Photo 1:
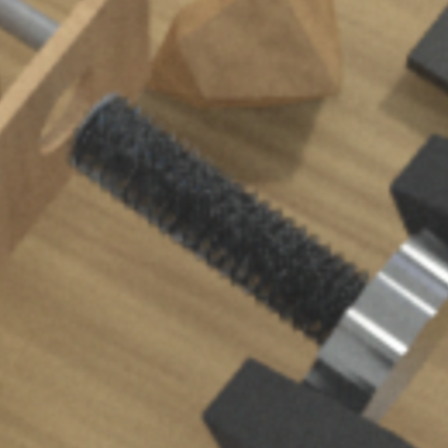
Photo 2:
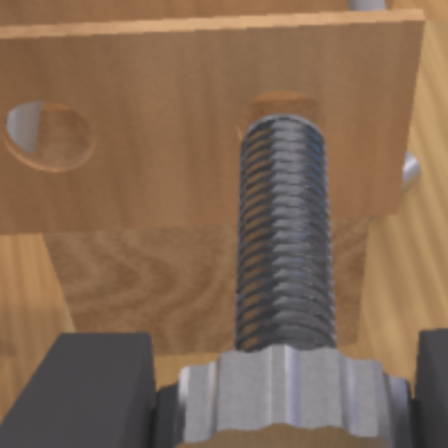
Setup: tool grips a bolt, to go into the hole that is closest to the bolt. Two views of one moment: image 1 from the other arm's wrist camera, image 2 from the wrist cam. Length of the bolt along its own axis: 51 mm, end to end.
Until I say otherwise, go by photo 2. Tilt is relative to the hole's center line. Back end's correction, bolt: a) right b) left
a

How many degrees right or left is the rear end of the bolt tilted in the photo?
3° left.

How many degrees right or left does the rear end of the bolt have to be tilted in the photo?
3° right.
